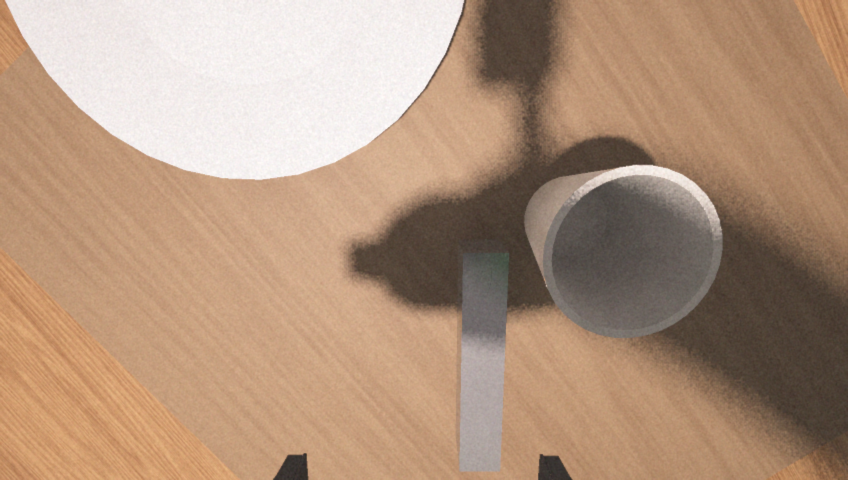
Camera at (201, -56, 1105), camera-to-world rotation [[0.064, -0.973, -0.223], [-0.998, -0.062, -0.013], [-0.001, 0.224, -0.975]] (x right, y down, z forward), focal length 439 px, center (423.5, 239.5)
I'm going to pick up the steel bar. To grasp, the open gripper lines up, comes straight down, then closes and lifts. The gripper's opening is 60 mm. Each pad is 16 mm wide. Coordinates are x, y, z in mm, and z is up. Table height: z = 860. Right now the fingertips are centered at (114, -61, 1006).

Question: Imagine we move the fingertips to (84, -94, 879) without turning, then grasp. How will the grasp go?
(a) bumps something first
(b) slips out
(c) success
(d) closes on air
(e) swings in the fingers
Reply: c

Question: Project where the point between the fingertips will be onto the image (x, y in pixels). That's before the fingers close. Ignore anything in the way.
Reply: (478, 357)
